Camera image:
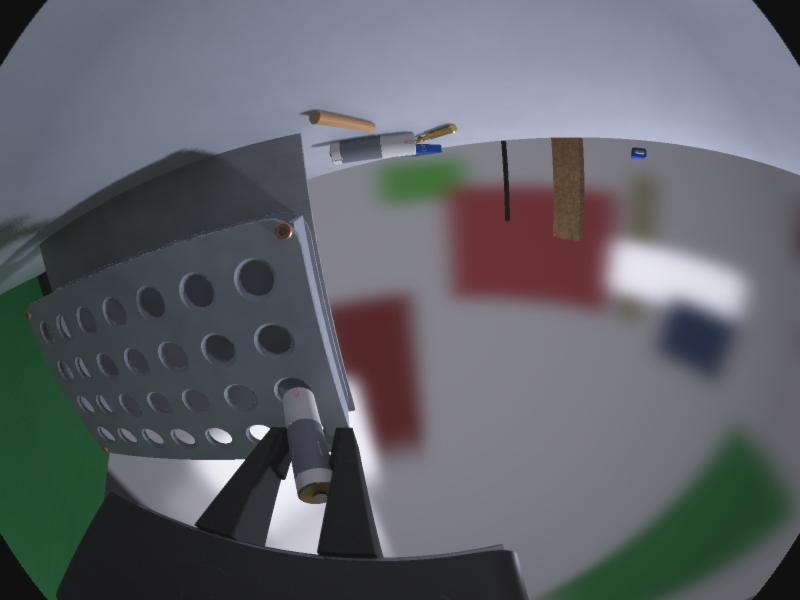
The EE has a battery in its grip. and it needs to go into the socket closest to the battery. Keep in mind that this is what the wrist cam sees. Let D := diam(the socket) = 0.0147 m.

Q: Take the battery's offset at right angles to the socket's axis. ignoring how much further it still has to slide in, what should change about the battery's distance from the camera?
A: make it farther
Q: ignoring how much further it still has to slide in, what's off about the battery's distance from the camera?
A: it's too close
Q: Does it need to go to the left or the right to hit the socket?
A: left
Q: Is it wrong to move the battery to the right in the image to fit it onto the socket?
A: Yes
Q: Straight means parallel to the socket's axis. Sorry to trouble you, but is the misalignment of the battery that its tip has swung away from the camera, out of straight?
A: Yes
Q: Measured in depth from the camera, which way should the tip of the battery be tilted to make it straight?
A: Toward the camera
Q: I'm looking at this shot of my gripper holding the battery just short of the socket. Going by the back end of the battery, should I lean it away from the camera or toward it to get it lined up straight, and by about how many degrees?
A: Away from the camera, 4°
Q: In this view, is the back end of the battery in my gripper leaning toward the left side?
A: No
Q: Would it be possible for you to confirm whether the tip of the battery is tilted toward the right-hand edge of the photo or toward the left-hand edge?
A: It is tilted toward the left-hand edge.
